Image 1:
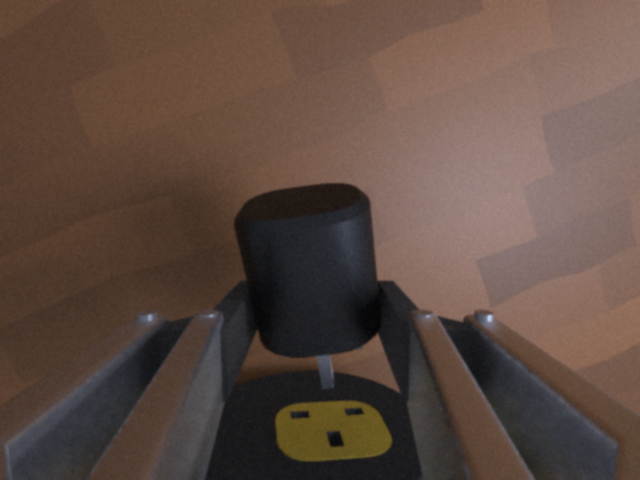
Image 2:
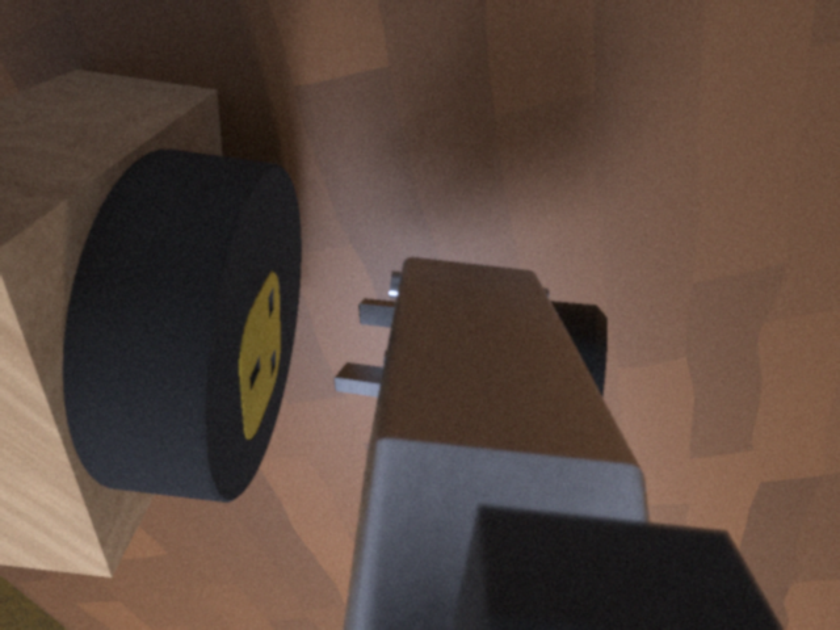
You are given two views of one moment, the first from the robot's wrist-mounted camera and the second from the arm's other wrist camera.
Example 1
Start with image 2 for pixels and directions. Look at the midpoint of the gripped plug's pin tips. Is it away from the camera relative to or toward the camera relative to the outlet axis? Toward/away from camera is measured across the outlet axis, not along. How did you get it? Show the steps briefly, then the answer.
Image 2: leading end at (350, 361), outlet at (263, 355)
Image 1: leading end at (327, 367), outlet at (331, 426)
Let g be the gap along the axis, d the offset away from image 2's camera, and s the offset downward in image 2
s ≈ -1.3 mm
In image 2 it looks 23.2 mm out along the axis: 0.97 g + 0.23 d = 23.2
In image 1 it looks -2.2 mm across the axis (right is positive): 0.5 d + 0.86 s = -2.2
Solving: g = 24.4 mm, d = -2.2 mm
Answer: Toward
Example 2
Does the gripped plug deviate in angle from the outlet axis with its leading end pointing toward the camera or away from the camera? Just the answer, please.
Away
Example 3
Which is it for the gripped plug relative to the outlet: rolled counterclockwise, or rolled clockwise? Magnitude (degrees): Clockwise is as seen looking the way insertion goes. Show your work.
Across its leading end, its midline runs from (346, 315) to (354, 404)
Matched to the outlet, that would run from (343, 319) to (357, 400)
So it's rolled about 9° clockwise
Answer: 9 degrees clockwise
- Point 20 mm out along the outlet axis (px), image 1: (333, 377)
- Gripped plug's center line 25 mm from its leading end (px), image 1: (318, 309)
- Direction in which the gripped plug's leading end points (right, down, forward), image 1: [0.13, 0.91, 0.39]
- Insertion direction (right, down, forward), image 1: [-0.03, 0.99, 0.15]
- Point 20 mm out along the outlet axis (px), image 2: (335, 364)
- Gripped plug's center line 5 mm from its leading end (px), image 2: (368, 364)
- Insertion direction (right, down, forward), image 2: [-0.99, -0.13, -0.03]
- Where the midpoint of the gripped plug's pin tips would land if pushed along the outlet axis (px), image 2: (261, 350)
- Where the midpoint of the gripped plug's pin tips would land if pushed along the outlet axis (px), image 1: (325, 428)
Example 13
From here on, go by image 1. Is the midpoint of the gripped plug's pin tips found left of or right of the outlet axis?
Left
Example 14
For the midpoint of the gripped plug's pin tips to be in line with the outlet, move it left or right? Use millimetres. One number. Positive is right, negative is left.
2.2
